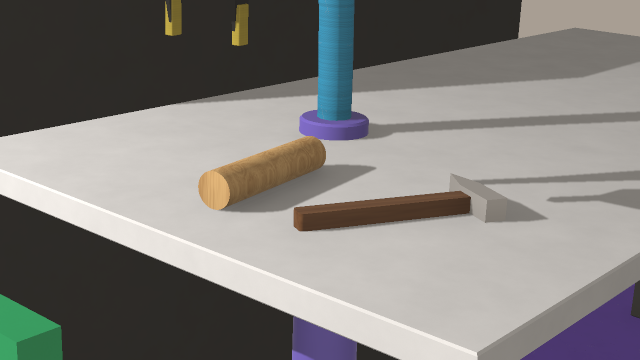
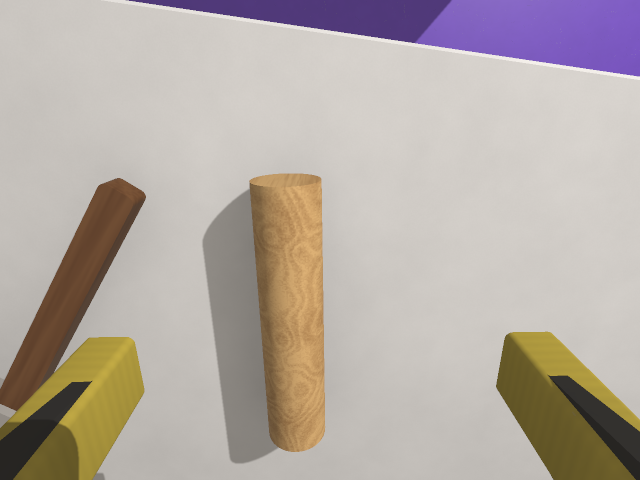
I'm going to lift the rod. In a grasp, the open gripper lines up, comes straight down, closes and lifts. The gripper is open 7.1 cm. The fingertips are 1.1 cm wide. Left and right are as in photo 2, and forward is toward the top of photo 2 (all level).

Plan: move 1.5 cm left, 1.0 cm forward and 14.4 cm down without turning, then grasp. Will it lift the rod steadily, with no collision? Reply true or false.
true
